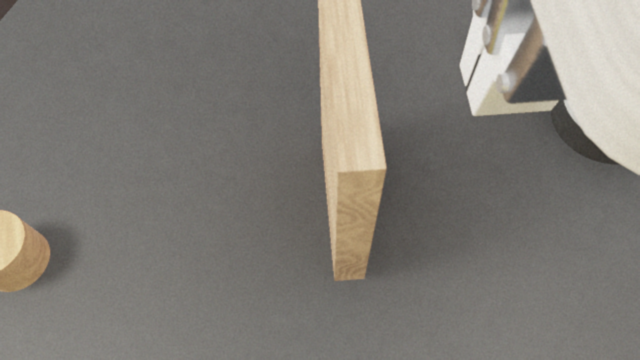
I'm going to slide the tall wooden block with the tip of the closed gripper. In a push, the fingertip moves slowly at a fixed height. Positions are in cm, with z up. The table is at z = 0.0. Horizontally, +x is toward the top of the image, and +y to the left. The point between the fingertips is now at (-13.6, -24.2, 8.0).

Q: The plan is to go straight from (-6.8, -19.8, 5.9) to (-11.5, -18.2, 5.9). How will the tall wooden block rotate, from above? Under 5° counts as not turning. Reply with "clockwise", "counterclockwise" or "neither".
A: counterclockwise

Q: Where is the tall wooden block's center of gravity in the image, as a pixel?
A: (344, 151)
